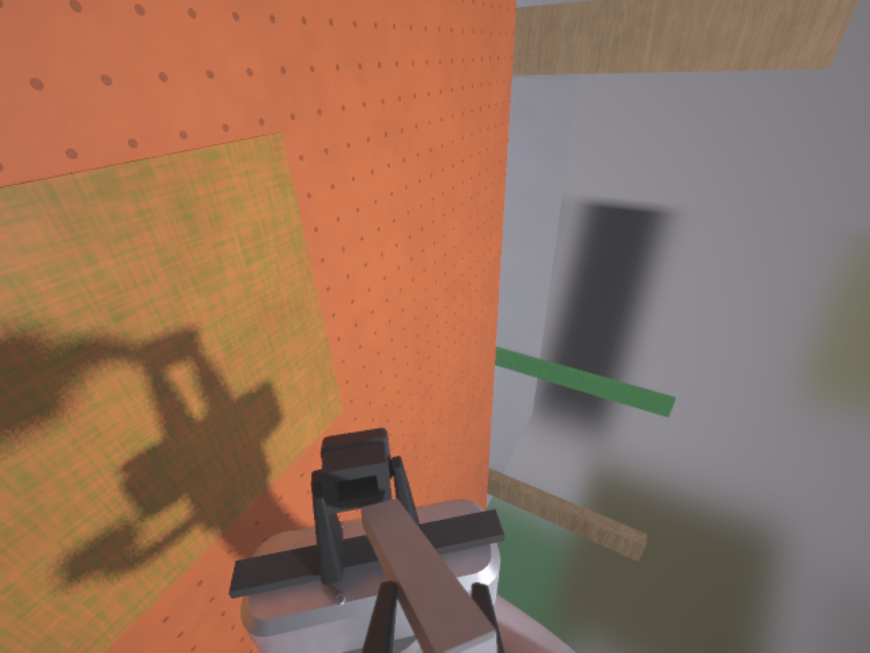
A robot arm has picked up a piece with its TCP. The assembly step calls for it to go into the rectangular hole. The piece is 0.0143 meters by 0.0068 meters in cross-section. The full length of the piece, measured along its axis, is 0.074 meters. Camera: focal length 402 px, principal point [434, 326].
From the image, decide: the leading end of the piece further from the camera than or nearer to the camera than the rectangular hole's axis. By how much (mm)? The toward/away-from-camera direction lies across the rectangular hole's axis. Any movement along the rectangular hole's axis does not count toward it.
6.0 mm further
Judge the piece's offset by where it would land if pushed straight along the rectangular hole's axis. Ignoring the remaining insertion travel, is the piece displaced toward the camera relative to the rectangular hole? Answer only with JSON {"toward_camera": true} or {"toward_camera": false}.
{"toward_camera": false}
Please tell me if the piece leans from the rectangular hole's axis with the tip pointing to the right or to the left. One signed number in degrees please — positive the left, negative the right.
13.0
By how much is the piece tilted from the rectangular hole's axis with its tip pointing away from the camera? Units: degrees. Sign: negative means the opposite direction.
12.3
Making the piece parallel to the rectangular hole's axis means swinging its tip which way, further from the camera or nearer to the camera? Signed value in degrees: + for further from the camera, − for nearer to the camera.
-12.3
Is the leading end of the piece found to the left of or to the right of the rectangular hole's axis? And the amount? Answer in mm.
8.3 mm right
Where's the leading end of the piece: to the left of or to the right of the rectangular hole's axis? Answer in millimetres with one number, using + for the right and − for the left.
8.3
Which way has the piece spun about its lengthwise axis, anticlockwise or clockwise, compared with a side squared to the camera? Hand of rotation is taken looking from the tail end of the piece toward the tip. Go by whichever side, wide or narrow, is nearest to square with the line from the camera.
Clockwise
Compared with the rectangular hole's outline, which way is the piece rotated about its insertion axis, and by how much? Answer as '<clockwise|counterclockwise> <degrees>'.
clockwise 4.6
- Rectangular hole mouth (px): [357, 488]
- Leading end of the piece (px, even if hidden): [379, 510]
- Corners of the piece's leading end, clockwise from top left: [362, 508], [394, 500], [395, 513], [363, 521]
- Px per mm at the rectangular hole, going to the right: 2.6
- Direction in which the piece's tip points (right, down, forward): [-0.39, -0.01, 0.92]
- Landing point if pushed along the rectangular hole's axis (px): [378, 499]
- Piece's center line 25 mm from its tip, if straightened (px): [382, 562]
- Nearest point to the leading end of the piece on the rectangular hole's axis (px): [356, 499]
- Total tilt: 17.8 deg
